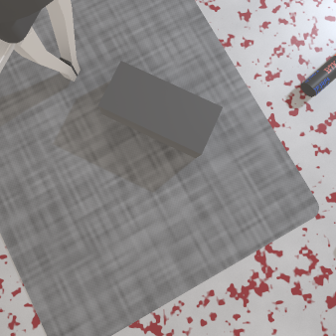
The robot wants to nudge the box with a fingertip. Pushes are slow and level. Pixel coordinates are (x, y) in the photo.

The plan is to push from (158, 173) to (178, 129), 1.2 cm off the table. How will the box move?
It slides, and turns counterclockwise by about 20° (seen from above).
